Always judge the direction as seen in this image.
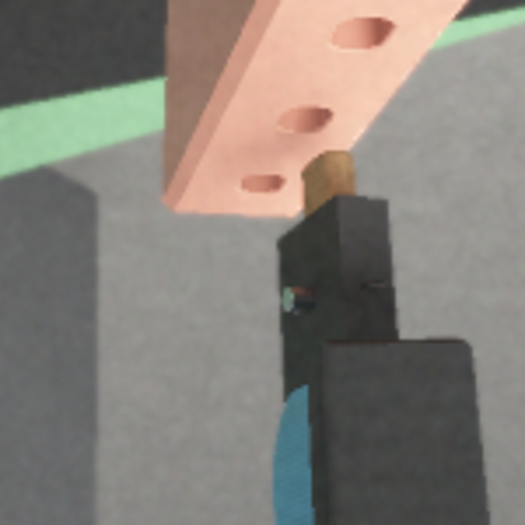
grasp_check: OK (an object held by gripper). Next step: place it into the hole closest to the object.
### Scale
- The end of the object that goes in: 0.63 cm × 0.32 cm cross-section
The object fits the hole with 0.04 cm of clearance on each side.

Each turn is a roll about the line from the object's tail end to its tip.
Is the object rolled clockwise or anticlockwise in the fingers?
Clockwise
